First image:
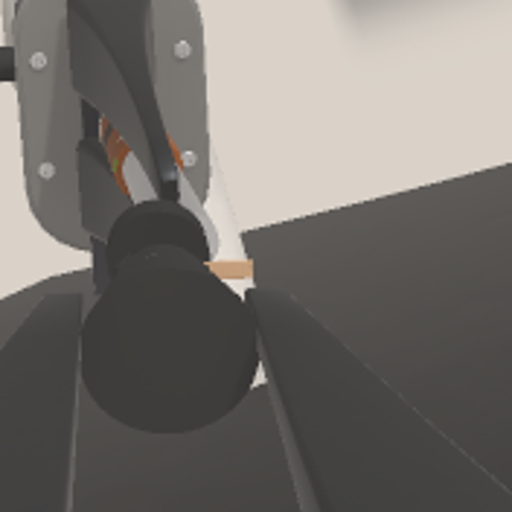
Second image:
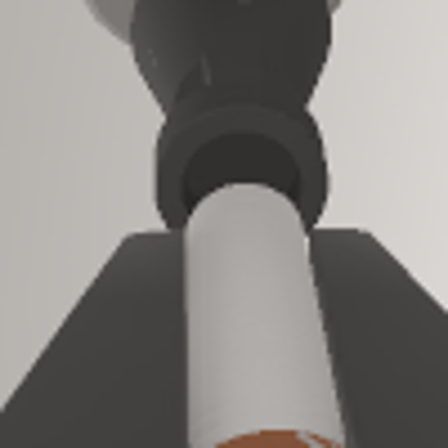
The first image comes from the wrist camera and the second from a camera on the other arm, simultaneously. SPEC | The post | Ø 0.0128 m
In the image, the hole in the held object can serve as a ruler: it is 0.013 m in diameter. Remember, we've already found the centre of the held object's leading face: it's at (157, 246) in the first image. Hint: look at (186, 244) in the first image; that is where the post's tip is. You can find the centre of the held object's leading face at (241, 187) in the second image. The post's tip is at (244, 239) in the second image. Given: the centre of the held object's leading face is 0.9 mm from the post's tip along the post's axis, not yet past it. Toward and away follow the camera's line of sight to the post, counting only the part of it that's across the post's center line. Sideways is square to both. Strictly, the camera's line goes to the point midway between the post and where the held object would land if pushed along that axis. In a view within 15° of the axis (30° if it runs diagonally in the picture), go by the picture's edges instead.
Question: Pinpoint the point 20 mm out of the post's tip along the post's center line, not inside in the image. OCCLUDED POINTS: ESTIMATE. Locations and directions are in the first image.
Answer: (203, 279)
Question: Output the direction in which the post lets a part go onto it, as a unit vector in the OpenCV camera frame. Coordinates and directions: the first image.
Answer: [-0.06, -0.16, 0.98]
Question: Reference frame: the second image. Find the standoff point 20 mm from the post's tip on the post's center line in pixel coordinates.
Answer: (237, 177)
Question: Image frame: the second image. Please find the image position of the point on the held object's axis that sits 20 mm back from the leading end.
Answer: (236, 116)
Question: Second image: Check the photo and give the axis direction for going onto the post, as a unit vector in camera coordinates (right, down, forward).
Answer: [-0.06, 0.16, -0.98]
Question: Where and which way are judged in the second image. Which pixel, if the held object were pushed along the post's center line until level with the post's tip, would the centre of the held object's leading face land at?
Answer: (241, 190)
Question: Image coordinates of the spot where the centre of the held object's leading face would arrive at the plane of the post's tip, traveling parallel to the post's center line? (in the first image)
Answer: (156, 245)
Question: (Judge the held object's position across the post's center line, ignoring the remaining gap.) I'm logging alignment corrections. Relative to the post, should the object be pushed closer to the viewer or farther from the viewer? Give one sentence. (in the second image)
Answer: It should be pushed farther from the viewer.
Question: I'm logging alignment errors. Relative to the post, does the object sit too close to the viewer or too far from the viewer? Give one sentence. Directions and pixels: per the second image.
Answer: It sits too close to the viewer.
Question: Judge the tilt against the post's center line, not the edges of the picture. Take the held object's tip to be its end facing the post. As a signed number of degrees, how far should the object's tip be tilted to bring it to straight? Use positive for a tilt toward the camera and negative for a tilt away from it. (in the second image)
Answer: +5°
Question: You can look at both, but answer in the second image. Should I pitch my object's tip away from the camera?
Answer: No.
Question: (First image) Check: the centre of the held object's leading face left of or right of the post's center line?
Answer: Left
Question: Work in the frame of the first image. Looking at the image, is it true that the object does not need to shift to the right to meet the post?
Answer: No
